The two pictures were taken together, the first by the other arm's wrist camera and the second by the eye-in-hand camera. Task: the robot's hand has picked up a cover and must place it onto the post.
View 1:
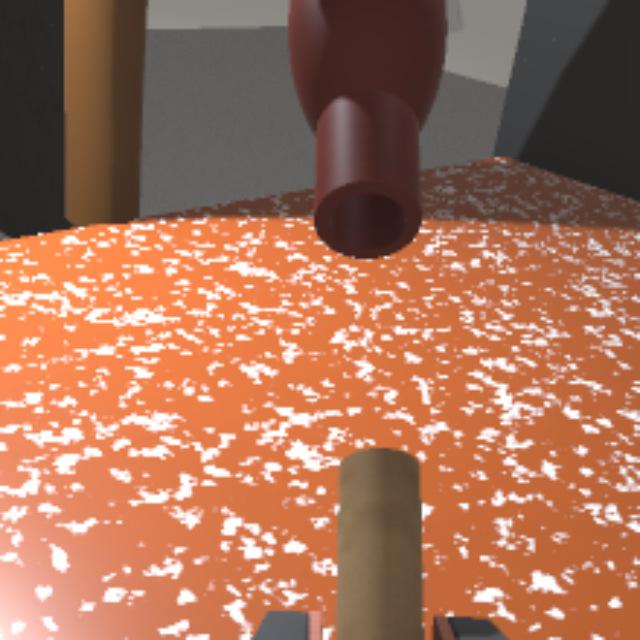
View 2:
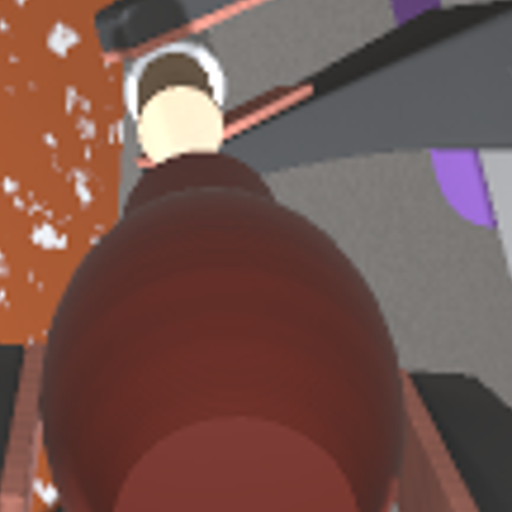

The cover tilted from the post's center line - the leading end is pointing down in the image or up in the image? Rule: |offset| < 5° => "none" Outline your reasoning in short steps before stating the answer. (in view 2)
Leading end at (200, 228)
50 mm back along its center line: (221, 412)
If it were straight, that would be at (230, 407)
The difference has a component of 5.2 px down in the image
At about 12.86 px/mm, that's 5.2 / 12.86 = 0.4 mm
Its back end leans asin(0.4 / 50) = 0° that way
=> none
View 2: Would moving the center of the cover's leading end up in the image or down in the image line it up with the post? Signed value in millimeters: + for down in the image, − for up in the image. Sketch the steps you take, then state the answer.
Leading end at (200, 228), post at (180, 129)
Gap along the axis ≈ 42.8 mm
Pushed straight on, it lands at (185, 141)
Its miss has a component of 12.0 px down in the image
Scale that way ≈ 7.71 px/mm
Offset = 12.0 / 7.71 = 1.6 mm
=> -1.6
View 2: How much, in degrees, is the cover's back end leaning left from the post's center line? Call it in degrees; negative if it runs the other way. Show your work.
Leading end at (200, 228)
50 mm back along its center line: (221, 412)
If it were straight, that would be at (230, 407)
The difference has a component of 8.8 px left
At about 13.65 px/mm, that's 8.8 / 13.65 = 0.6 mm
Its back end leans asin(0.6 / 50) = 1° that way, so its leading end points right
=> 1
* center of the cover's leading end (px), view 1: (367, 222)
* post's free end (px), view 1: (379, 468)
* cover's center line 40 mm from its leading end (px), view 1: (367, 44)
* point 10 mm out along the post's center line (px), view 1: (379, 405)
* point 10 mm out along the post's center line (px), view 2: (183, 145)
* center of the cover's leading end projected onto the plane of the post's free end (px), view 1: (367, 467)
